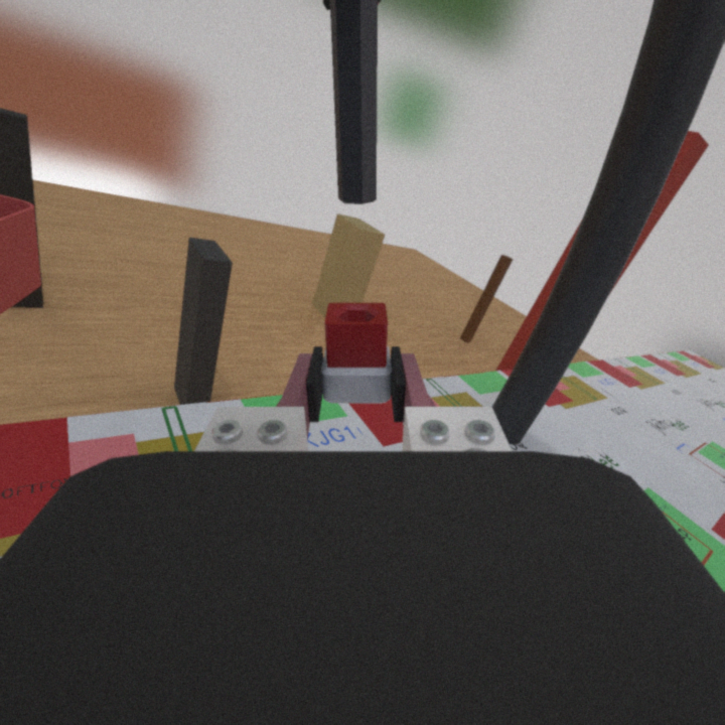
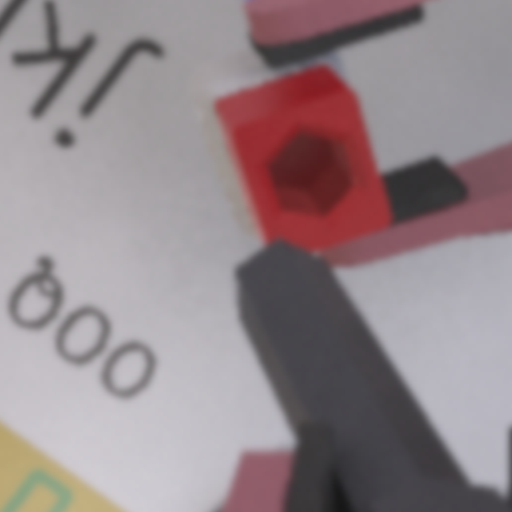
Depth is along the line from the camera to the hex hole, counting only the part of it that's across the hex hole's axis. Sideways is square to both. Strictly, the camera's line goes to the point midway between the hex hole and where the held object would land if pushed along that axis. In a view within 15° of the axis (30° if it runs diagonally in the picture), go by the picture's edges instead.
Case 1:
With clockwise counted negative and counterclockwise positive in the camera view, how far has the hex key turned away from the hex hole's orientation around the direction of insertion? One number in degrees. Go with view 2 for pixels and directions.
-14°
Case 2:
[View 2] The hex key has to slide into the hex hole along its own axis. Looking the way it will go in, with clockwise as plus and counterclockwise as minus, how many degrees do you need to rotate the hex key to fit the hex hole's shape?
-14°
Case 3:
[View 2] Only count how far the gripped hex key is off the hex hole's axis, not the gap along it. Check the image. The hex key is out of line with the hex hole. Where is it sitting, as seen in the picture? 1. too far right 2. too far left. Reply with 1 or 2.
2
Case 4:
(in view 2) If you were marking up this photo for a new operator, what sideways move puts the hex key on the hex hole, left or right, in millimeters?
Right, 8.3 mm
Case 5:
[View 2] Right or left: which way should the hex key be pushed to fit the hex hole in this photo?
It should be pushed to the right.
